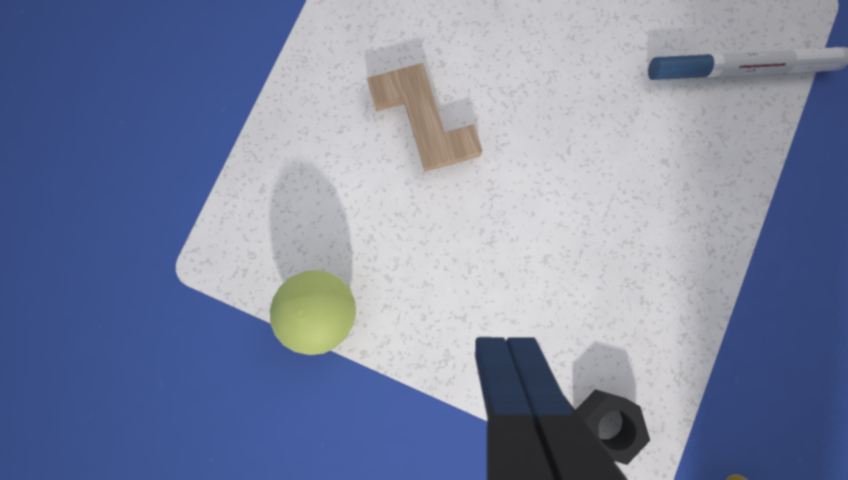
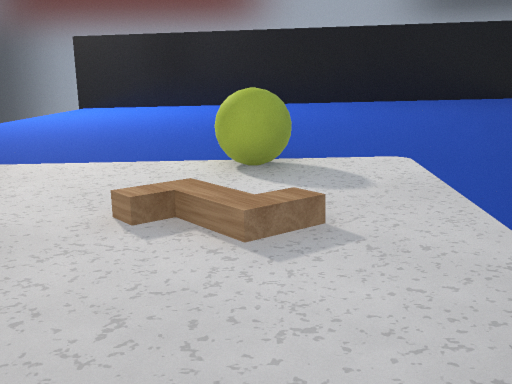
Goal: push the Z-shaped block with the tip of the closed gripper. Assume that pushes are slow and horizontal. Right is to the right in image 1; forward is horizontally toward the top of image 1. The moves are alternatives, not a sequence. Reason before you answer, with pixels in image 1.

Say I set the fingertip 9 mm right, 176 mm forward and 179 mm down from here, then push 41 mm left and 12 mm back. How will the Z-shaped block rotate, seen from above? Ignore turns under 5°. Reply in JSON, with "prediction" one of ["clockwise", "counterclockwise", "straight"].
Center of mass: (424, 117)
Path: (467, 72) to (412, 87)
Looking along the push, its line passes 24 mm right of the center of mass.
Pushing on the right turns it counterclockwise.
Answer: {"prediction": "counterclockwise"}

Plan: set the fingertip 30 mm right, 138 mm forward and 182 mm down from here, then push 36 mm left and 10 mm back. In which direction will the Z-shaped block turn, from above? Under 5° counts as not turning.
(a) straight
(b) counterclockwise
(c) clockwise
Center of mass: (424, 117)
Path: (495, 123) to (447, 136)
Looking along the push, its line passes 18 mm left of the center of mass.
Pushing on the left turns it clockwise.
Answer: c
